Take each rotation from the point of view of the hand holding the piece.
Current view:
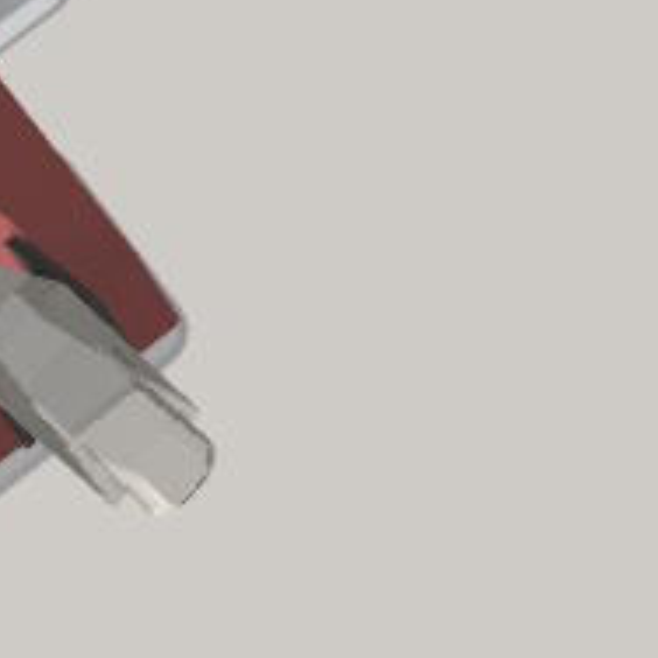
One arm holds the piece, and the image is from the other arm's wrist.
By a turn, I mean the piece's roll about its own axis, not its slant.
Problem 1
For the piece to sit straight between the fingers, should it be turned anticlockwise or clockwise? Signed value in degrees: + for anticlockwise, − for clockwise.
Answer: 12

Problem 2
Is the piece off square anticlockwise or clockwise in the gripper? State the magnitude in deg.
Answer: clockwise, 12°

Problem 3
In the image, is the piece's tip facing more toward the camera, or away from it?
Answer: toward
